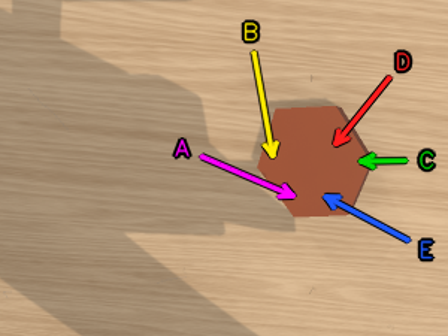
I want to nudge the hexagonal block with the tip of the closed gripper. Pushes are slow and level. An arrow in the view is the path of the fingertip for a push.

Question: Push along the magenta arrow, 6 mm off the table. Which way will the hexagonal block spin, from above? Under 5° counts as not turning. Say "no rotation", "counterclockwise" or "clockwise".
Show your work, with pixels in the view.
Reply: The push goes from (202, 156) to (292, 195).
In the view, it goes mostly right.
The center of mass is at (317, 163).
The push's line passes below the center of mass.
Pushing right, below the center of mass, turns it counterclockwise.
Answer: counterclockwise
